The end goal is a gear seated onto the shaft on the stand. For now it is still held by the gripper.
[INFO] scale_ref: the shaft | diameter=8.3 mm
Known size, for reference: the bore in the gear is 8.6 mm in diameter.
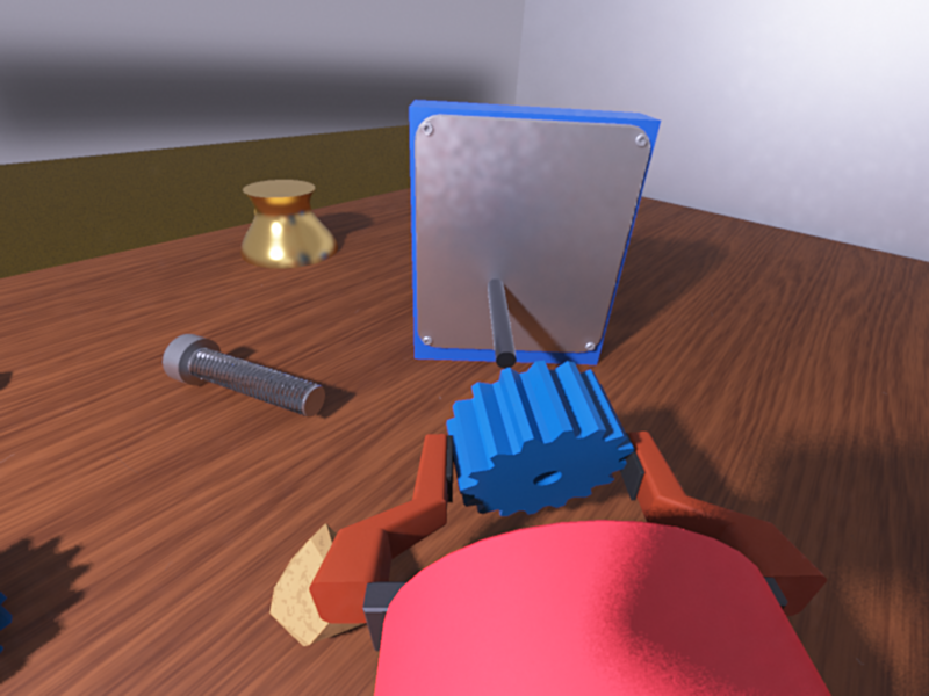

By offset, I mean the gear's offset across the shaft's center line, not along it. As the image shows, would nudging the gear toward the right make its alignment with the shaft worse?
Yes
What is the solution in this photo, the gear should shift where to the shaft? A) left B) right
A
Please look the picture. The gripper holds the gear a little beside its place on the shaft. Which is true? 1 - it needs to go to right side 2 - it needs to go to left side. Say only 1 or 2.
2
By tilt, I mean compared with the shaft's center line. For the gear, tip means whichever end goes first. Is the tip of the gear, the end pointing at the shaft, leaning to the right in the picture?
No
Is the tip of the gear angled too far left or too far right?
Too far left
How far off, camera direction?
3.7 mm too close to the camera.
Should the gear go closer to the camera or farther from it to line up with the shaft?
Farther
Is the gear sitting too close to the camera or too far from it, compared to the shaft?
Too close
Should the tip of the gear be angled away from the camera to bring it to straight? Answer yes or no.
yes
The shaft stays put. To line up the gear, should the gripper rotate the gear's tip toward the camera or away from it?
Rotate the tip 16° away from the camera.
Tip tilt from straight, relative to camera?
16° toward the camera.
